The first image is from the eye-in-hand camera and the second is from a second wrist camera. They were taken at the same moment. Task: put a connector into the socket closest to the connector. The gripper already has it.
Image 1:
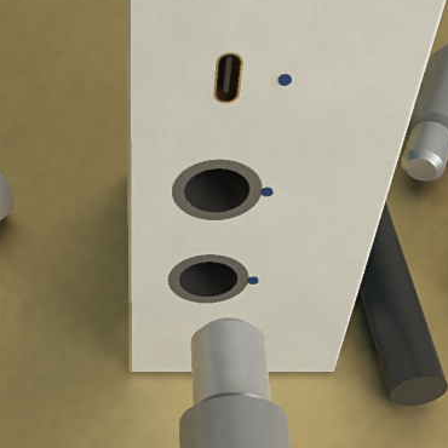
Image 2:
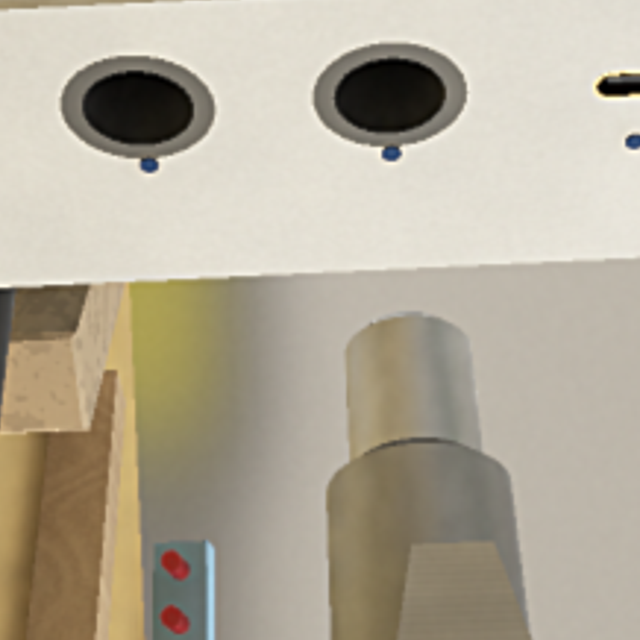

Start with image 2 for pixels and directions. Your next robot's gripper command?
It's lined up and straight, so guide it straight in.
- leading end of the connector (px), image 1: (226, 332)
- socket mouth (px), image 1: (217, 190)
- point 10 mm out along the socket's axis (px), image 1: (220, 238)
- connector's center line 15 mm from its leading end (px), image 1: (233, 430)
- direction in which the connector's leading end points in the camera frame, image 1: [-0.01, -0.71, 0.70]
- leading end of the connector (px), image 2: (406, 336)
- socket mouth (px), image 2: (390, 96)
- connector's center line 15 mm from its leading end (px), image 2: (419, 503)
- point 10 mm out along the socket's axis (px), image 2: (395, 177)
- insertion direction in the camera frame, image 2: [-0.02, -0.72, 0.70]
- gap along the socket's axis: 27.0 mm
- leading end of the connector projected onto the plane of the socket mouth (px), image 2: (389, 95)
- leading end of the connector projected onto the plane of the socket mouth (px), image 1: (216, 191)

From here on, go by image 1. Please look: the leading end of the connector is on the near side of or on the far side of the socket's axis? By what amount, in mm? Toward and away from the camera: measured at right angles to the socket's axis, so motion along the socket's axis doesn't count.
0.0 mm
